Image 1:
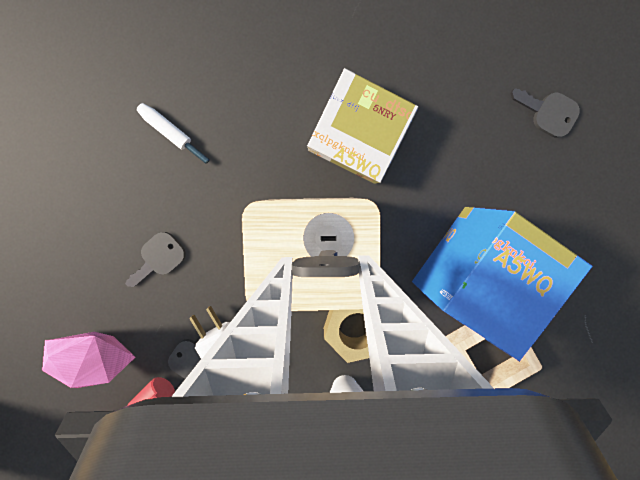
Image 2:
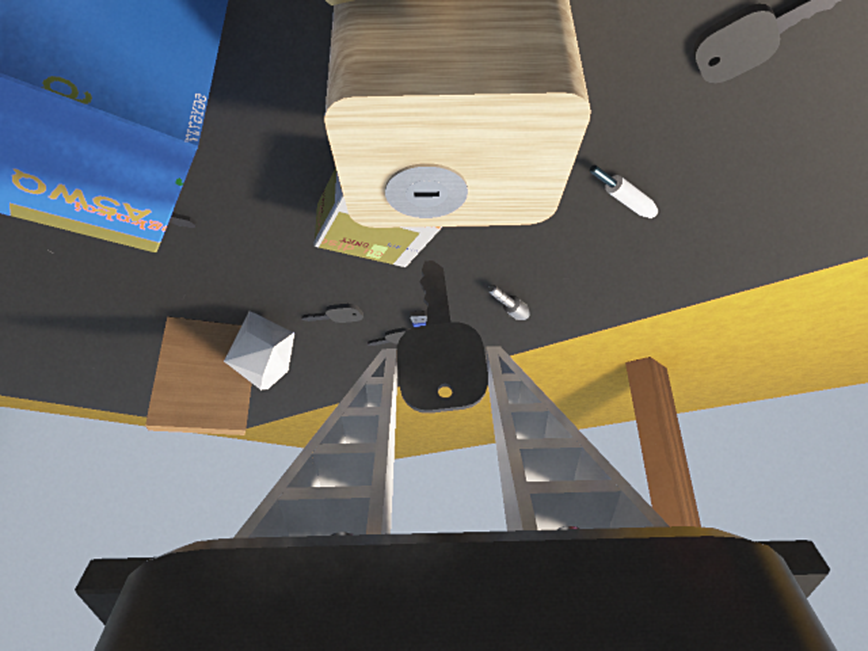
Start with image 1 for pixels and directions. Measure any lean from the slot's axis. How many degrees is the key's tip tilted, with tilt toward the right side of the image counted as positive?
5°
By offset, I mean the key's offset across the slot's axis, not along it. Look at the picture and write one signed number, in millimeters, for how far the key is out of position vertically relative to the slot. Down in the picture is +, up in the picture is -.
+3.2 mm
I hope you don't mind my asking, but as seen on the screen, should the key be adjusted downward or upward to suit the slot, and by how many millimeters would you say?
Upward, 3.2 mm
